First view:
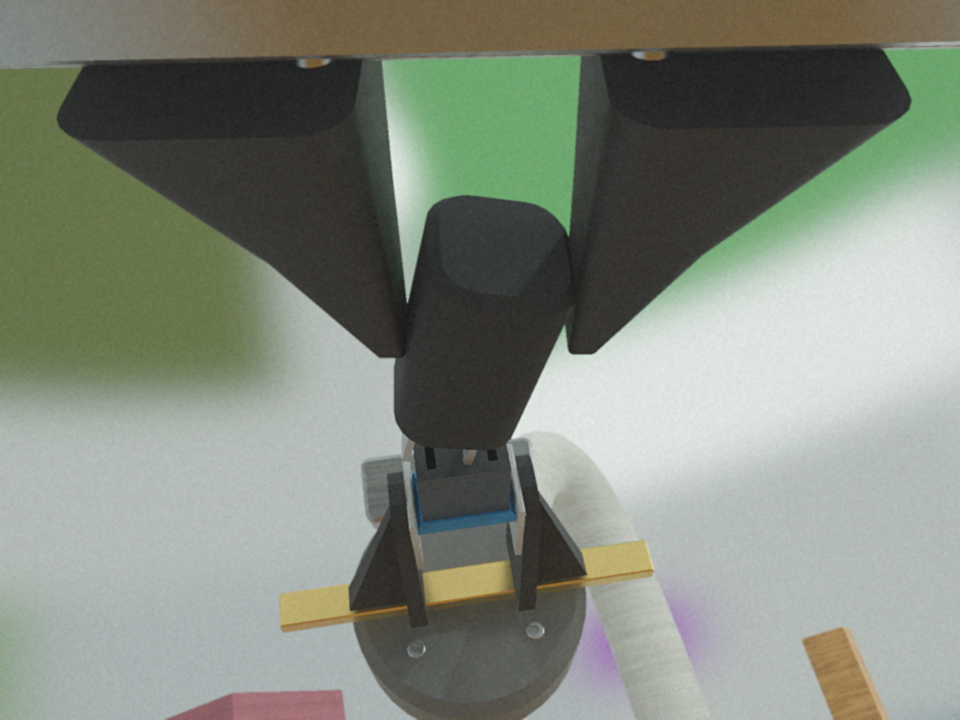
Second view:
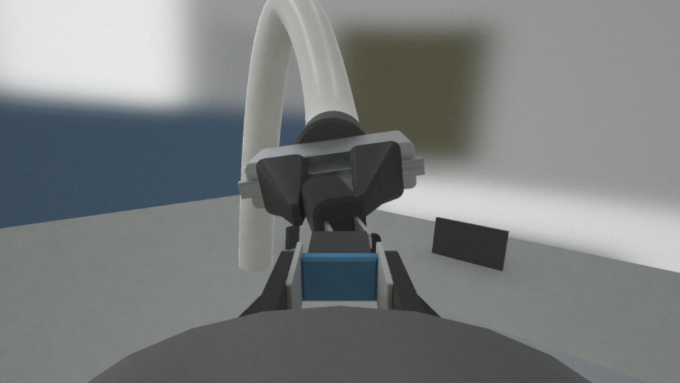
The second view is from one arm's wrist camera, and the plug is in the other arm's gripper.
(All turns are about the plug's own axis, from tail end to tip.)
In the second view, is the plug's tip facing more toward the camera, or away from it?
Toward

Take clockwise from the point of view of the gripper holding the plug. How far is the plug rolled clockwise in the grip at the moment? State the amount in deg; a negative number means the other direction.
-3.5

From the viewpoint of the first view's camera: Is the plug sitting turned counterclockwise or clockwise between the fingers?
Counterclockwise

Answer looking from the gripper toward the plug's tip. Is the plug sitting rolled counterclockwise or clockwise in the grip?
Counterclockwise
